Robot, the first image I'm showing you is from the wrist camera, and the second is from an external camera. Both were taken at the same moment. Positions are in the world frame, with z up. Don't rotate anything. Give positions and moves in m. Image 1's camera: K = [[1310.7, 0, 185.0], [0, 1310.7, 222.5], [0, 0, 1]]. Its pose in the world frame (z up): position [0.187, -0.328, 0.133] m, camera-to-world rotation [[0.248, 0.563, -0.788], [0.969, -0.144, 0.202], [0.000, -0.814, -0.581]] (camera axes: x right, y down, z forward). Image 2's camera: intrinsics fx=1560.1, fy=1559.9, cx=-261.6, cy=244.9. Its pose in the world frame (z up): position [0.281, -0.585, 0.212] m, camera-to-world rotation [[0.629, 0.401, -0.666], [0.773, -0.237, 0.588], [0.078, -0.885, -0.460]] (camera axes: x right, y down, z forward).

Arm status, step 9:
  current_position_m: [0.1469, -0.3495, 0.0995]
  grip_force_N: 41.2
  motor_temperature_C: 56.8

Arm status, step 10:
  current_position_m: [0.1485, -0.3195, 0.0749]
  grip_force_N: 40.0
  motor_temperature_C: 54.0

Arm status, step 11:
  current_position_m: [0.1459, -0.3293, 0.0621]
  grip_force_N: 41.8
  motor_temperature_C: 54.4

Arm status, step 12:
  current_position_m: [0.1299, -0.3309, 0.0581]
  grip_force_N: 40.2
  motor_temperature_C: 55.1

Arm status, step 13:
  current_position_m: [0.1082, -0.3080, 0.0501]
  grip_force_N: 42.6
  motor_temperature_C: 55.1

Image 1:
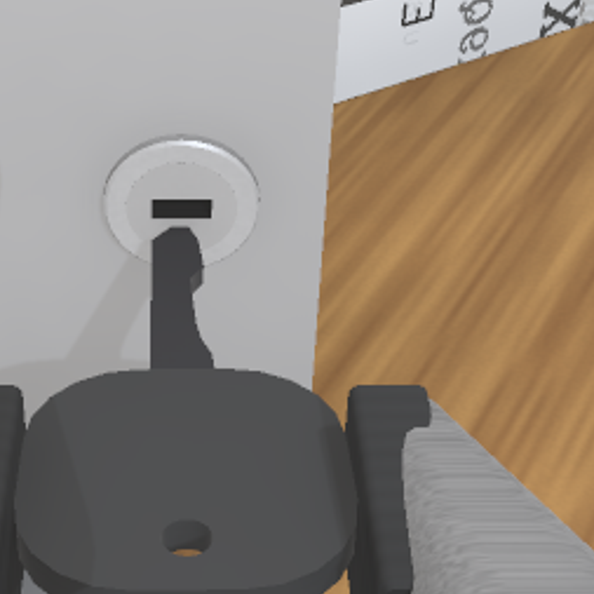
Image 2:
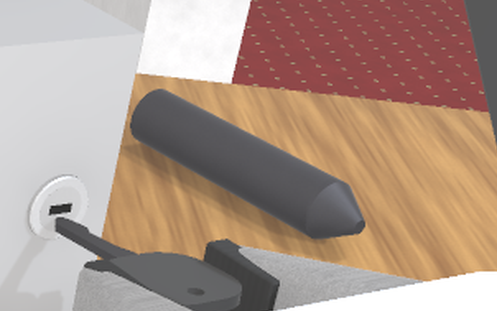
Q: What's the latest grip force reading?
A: 42.6 N

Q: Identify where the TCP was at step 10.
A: [0.1485, -0.3195, 0.0749]
